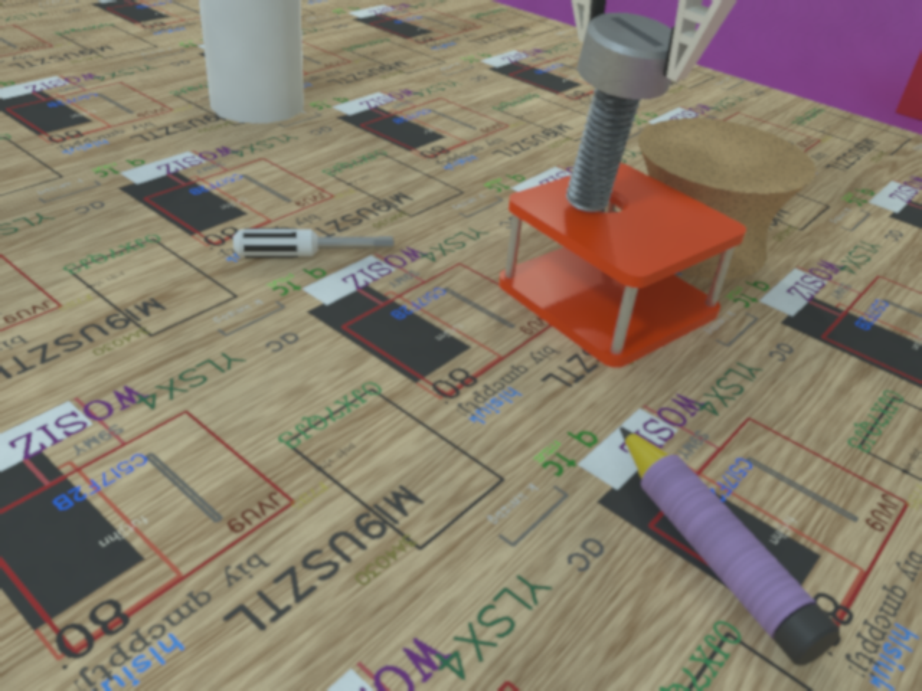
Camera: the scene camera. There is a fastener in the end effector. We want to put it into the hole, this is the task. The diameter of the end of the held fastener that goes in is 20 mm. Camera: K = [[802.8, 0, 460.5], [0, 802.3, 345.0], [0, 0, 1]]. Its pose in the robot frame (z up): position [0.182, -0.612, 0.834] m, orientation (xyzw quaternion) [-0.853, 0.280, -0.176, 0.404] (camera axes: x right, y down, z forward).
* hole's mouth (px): (602, 199)
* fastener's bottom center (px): (586, 200)
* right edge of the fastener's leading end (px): (605, 205)
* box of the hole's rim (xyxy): [579, 189, 624, 210]
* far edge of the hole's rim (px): (603, 189)
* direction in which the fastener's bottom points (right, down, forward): [-0.14, 0.70, 0.70]
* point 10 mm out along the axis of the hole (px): (606, 180)
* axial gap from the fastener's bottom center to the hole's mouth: 3.3 mm
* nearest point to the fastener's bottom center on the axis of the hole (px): (603, 193)
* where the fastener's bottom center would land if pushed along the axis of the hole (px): (585, 206)
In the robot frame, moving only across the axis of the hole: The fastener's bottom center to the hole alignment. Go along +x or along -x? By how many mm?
+x, 12.2 mm
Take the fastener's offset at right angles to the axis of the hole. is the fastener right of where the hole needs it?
no
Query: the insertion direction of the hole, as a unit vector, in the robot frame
[0.00, 0.00, -1.00]
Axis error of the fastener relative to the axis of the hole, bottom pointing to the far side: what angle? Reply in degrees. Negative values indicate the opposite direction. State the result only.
6
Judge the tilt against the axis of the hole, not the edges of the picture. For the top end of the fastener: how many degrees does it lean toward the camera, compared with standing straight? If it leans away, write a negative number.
+6°
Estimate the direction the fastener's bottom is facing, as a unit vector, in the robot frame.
[0.02, 0.13, -0.99]
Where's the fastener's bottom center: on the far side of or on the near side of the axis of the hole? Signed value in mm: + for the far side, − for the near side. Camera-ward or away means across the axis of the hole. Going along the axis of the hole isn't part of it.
-10.1
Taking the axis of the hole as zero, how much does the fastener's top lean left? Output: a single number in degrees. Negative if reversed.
-5
